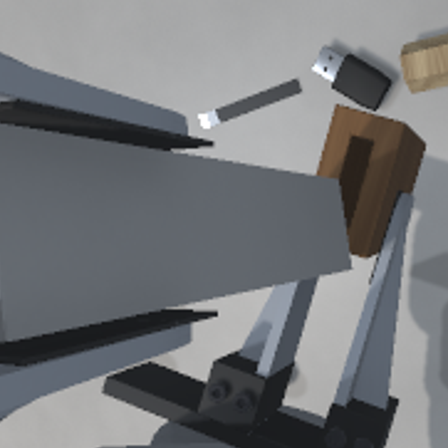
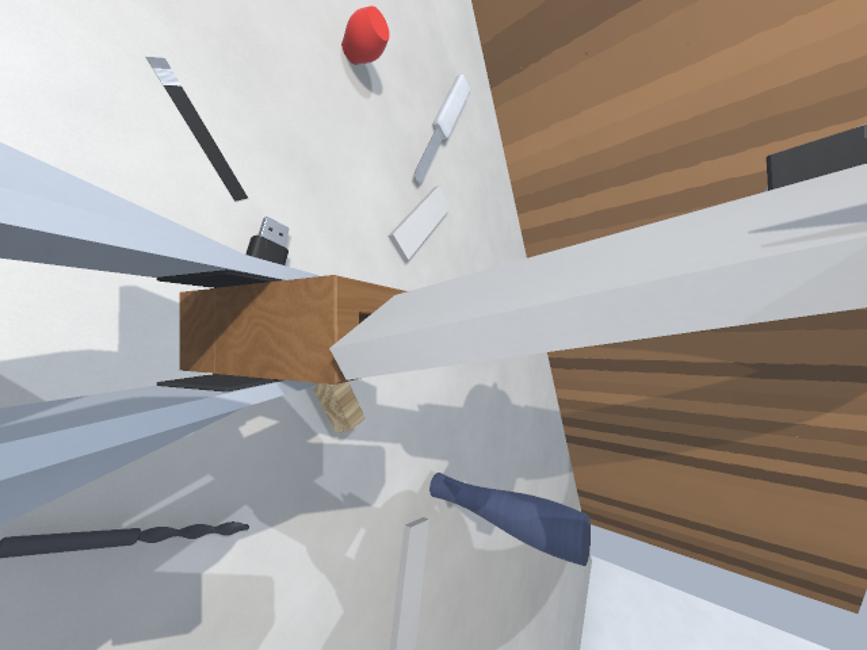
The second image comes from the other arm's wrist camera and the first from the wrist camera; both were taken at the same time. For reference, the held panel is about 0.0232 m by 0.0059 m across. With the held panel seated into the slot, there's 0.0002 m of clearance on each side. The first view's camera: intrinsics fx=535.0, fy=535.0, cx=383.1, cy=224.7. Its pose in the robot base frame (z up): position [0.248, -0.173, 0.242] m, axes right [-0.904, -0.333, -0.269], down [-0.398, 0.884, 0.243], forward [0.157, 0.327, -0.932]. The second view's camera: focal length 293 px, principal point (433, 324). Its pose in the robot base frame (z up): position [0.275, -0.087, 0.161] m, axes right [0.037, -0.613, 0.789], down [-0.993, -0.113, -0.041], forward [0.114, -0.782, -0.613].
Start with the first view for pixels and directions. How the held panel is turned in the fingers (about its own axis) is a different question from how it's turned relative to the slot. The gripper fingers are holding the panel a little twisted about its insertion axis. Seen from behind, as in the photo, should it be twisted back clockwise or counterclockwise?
Clockwise
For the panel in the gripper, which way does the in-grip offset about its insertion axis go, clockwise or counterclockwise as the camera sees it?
counterclockwise
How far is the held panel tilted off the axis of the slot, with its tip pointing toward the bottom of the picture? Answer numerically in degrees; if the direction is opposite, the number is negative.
1.5
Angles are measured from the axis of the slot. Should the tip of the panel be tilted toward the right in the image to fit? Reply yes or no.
no
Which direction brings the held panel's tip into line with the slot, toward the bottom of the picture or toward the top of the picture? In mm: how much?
Up, 12 mm
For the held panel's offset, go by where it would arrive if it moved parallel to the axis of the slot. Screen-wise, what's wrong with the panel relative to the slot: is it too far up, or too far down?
It's too far down on the screen.
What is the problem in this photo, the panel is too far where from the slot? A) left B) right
A
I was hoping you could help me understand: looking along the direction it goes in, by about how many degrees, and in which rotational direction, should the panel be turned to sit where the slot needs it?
26.6° clockwise
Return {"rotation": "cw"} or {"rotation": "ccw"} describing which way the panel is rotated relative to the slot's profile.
{"rotation": "ccw"}
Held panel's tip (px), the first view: (335, 226)
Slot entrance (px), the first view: (350, 181)
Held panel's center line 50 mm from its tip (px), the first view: (205, 229)
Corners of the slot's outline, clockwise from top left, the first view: (351, 134), (374, 140), (349, 228), (327, 221)
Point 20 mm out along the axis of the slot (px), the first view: (328, 177)
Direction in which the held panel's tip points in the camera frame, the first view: [0.35, -0.01, 0.94]
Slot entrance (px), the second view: (393, 329)
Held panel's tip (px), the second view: (373, 331)
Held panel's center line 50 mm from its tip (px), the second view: (718, 254)
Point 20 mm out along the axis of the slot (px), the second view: (476, 328)
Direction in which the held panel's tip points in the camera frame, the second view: [-0.88, 0.19, 0.43]
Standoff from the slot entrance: 3 mm
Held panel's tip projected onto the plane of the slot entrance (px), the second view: (359, 331)
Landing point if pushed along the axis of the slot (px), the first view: (339, 225)
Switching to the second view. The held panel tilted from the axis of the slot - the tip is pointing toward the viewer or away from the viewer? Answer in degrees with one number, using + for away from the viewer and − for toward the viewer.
1.4
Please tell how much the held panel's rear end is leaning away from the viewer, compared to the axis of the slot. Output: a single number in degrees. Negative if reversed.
-1.4
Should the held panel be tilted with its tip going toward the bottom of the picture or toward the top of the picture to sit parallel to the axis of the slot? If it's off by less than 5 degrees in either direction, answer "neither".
Up
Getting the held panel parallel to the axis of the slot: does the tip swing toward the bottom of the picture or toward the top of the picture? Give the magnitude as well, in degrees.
Up, 9.9 degrees
